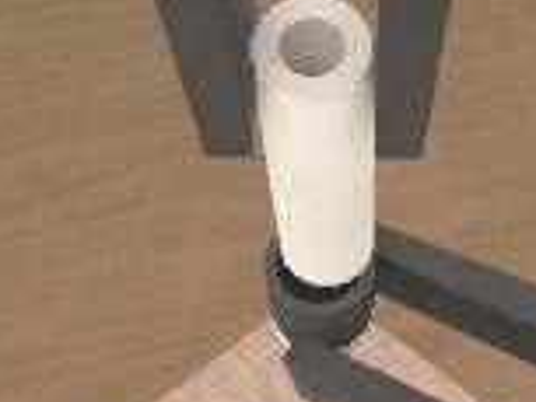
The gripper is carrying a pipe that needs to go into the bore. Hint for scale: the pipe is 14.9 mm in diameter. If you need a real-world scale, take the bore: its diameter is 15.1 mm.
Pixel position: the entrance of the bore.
(319, 262)
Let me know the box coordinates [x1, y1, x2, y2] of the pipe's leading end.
[281, 200, 372, 285]
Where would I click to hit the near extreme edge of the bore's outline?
(321, 303)
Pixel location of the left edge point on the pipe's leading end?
(281, 245)
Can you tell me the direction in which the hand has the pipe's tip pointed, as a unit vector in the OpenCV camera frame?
[0.00, 0.37, 0.93]
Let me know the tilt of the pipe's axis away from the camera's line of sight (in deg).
22
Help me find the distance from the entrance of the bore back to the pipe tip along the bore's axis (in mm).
12.1
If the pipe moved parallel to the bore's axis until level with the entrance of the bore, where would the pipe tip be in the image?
(328, 271)
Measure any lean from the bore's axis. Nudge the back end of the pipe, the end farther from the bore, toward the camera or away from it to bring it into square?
Away from it
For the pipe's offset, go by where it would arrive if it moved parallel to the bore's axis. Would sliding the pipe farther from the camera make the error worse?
No
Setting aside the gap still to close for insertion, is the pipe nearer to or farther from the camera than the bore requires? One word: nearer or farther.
nearer
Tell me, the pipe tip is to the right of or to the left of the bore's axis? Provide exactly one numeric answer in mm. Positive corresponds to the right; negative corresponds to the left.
1.5
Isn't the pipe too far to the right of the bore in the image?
Yes
